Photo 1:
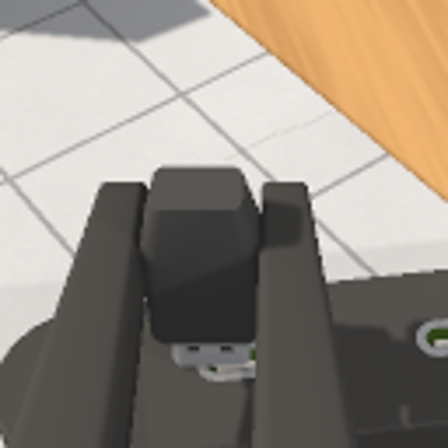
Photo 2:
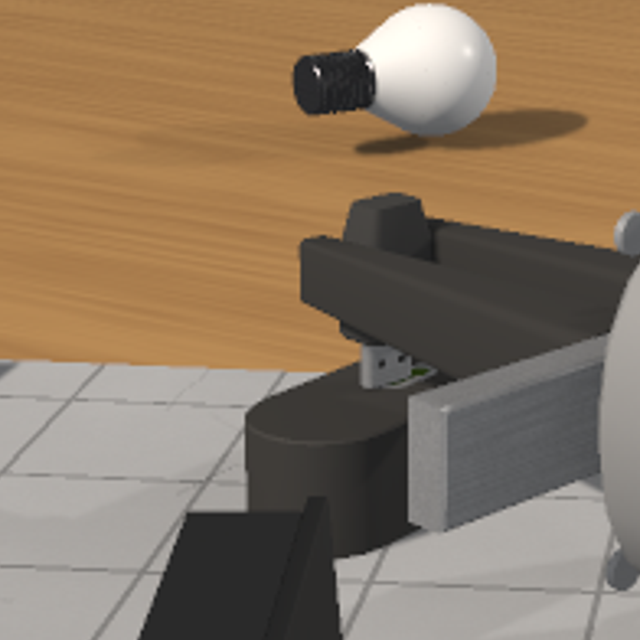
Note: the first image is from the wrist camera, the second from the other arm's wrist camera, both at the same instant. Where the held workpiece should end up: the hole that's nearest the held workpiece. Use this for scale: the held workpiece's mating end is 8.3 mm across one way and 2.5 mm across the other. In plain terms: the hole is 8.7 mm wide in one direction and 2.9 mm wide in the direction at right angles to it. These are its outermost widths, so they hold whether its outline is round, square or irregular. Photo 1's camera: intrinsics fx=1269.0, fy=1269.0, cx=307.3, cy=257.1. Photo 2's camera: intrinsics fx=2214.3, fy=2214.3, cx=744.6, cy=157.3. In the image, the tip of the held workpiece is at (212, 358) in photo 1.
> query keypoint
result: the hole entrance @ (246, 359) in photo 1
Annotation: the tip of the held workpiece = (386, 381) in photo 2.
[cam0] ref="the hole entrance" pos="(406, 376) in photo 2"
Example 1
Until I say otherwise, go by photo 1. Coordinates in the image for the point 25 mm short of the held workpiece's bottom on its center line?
(197, 196)
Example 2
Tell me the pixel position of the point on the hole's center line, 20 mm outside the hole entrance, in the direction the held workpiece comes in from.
(234, 234)
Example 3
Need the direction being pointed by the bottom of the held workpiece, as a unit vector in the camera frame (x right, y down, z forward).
[0.00, 0.67, 0.74]
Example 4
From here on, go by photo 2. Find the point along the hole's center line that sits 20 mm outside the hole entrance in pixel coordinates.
(404, 240)
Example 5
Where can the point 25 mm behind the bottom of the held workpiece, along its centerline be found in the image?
(386, 208)
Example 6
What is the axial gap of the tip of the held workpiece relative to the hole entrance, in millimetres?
0.2 mm
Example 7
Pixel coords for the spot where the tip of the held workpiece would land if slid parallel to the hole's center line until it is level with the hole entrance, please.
(386, 383)
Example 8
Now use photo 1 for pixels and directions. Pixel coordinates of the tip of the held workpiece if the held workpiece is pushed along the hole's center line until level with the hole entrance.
(212, 359)
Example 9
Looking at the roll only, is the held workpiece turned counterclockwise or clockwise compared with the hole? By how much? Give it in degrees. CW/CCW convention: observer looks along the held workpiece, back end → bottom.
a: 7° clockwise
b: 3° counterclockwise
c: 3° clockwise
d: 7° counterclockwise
a
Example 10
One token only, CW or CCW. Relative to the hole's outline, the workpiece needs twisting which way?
CCW
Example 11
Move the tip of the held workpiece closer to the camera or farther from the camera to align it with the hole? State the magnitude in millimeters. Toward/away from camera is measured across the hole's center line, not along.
closer, 0.5 mm
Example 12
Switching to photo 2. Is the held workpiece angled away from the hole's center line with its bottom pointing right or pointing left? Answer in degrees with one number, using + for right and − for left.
-1
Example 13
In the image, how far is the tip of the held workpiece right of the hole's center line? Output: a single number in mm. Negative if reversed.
-2.8
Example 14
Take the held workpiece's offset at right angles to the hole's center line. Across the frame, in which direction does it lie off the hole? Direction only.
left
